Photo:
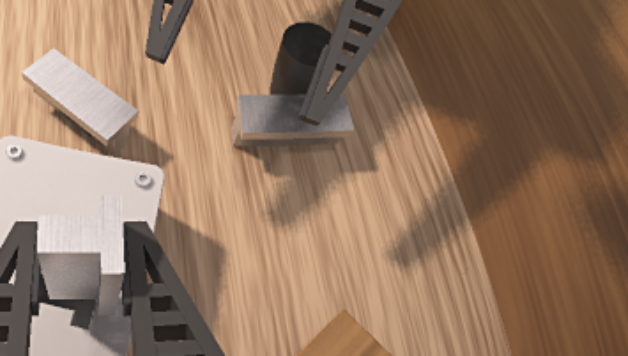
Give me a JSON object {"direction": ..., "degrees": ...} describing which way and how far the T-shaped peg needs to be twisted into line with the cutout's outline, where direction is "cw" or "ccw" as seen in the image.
{"direction": "cw", "degrees": 14}

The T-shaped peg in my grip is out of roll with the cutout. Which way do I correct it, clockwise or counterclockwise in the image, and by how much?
Clockwise, by 14°.

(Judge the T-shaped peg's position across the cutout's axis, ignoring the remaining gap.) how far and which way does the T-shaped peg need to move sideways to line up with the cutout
4 mm left

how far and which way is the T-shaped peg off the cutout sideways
4 mm right

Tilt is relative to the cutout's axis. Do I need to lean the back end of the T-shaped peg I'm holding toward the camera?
No.
